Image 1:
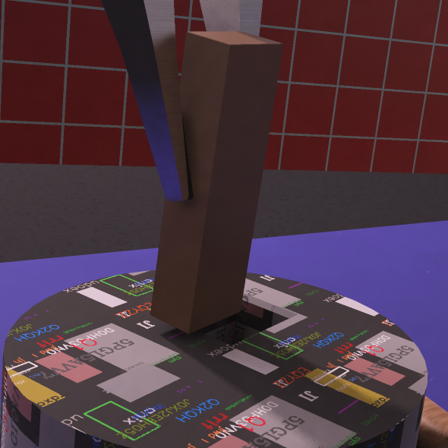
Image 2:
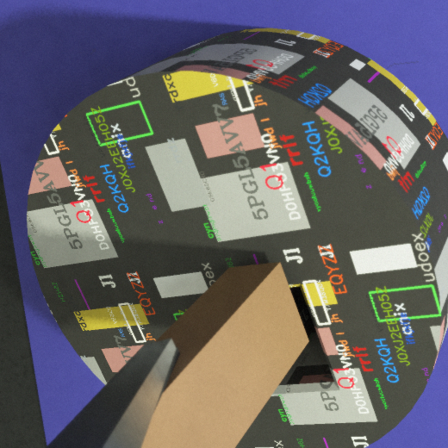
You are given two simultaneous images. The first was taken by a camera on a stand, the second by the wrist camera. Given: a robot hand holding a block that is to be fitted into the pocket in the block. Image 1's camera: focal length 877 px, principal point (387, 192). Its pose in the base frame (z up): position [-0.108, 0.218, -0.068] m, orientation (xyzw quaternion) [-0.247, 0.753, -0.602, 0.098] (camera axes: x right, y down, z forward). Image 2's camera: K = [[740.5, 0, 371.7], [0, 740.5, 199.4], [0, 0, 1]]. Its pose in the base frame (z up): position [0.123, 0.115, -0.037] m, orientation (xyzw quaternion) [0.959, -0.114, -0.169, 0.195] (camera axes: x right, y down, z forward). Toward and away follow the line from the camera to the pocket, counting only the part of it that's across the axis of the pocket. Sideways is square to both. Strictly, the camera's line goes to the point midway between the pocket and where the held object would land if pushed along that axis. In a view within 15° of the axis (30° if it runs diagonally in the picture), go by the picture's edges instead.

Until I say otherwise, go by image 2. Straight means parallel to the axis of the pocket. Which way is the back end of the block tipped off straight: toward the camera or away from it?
The back end is tipped away from the camera.

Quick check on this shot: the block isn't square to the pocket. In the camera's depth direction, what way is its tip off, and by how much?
Toward the camera, 2°

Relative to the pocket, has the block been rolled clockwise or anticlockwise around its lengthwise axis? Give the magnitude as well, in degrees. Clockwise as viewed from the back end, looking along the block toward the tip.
0 degrees

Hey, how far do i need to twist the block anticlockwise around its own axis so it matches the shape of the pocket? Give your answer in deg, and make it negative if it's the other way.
0

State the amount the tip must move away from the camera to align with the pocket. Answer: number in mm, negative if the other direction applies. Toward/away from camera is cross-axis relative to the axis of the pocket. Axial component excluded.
10.9

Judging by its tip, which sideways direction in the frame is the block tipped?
Right

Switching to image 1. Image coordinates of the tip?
(196, 313)

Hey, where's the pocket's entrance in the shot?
(234, 316)

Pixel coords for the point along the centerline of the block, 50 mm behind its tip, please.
(221, 138)

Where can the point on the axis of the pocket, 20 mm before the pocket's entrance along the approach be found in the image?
(242, 249)

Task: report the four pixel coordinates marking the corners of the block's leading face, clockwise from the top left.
(149, 315), (203, 294), (240, 312), (188, 334)

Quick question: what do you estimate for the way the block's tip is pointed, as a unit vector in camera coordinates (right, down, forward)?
[-0.19, 0.94, 0.28]

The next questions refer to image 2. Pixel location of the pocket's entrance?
(278, 342)

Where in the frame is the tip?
(269, 304)

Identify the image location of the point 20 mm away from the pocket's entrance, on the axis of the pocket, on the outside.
(243, 395)

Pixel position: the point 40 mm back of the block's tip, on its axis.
(173, 419)

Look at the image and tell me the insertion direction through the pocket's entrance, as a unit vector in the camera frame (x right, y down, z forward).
[0.28, -0.41, 0.87]

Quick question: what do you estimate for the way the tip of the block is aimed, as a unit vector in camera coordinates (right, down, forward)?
[0.33, -0.42, 0.85]

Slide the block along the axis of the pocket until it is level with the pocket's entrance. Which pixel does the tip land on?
(275, 296)

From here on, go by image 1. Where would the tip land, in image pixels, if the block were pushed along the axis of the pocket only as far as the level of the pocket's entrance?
(195, 324)

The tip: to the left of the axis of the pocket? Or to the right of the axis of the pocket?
left

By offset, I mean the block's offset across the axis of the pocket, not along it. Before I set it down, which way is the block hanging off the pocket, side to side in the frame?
Left
